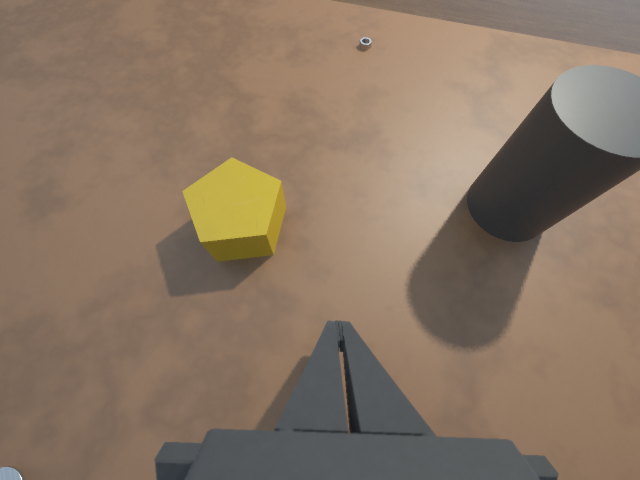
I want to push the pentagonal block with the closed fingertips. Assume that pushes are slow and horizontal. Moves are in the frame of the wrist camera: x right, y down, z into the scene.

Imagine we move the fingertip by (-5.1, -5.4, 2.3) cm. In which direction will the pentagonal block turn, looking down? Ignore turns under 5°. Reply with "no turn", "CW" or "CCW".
no turn
